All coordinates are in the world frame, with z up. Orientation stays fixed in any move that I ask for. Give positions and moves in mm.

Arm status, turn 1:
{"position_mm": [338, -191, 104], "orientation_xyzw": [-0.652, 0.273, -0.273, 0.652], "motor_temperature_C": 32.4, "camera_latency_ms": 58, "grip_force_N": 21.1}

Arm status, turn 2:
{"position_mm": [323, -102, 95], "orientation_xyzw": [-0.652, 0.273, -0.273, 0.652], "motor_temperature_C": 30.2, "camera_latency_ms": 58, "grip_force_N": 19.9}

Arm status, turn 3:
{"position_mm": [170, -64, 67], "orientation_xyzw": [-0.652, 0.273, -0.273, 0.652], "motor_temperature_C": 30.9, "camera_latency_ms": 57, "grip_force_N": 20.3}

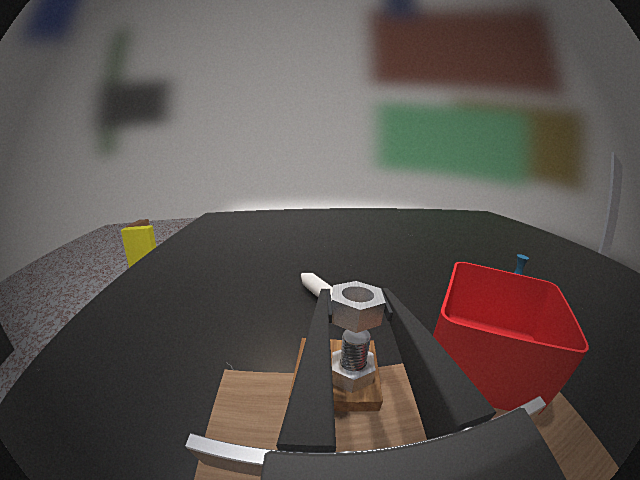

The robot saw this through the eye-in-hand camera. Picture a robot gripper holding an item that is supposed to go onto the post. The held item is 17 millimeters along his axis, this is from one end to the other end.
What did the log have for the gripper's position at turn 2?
[323, -102, 95]
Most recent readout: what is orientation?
[-0.652, 0.273, -0.273, 0.652]
